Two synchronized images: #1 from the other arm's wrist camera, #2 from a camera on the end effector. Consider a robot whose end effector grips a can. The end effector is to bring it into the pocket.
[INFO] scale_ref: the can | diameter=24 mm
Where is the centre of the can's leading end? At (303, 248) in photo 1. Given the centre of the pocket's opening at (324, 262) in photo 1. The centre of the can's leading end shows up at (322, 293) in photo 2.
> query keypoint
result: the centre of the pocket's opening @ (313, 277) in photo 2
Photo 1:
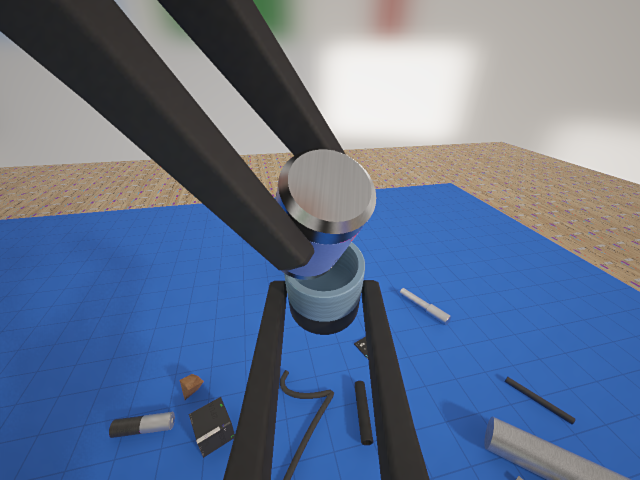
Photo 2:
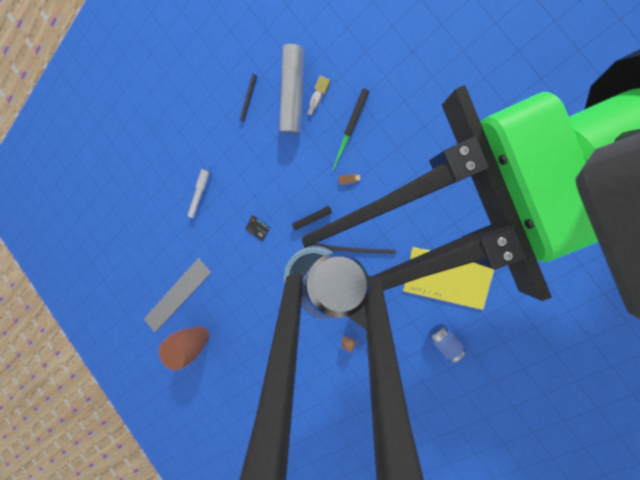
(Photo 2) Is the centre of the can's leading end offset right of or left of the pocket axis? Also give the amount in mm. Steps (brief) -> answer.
Leading end at (322, 293), pocket at (313, 277)
Gap along the axis ≈ 10.4 mm
Pushed straight in, it lands at (323, 288)
Its miss has a component of 9.5 px right
Scale that way ≈ 1.89 px/mm
Offset = 9.5 / 1.89 = 5.0 mm
Answer: Right, 5.0 mm
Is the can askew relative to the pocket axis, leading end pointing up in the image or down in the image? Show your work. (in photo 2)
Leading end at (322, 293)
30 mm back along its center line: (334, 286)
If it were straight, that would be at (319, 313)
The difference has a component of 25.0 px up in the image
At about 2.5 px/mm, that's 25.0 / 2.5 = 10.0 mm
Its back end leans asin(10.0 / 30) = 19° that way, so its leading end points down in the image
Answer: Down
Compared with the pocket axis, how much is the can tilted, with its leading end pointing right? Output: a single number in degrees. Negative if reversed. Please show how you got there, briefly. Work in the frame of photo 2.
Leading end at (322, 293)
30 mm back along its center line: (334, 286)
If it were straight, that would be at (319, 313)
The difference has a component of 15.0 px right
At about 2.54 px/mm, that's 15.0 / 2.54 = 5.9 mm
Its back end leans asin(5.9 / 30) = 11° that way, so its leading end points left
Answer: -11
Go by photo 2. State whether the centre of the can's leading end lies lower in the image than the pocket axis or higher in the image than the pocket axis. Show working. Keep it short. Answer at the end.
Leading end at (322, 293), pocket at (313, 277)
Gap along the axis ≈ 10.4 mm
Pushed straight in, it lands at (323, 288)
Its miss has a component of 10.9 px down in the image
Scale that way ≈ 1.87 px/mm
Offset = 10.9 / 1.87 = 5.8 mm
Answer: Lower
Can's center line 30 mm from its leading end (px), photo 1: (321, 204)
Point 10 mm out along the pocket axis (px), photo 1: (323, 244)
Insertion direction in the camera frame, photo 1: [0.01, 0.69, 0.73]
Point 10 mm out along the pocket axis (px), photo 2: (312, 281)
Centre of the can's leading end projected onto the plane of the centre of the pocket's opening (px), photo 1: (304, 266)
